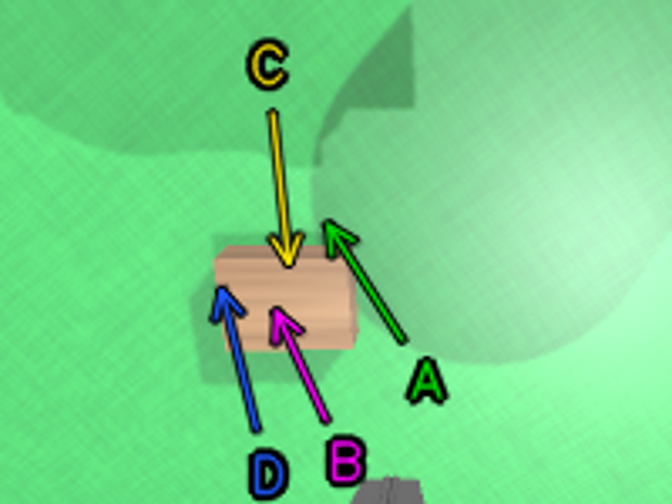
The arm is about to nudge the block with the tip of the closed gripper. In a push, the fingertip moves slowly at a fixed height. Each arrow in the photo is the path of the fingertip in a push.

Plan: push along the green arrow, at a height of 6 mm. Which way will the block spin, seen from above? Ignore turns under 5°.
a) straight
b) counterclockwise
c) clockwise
b
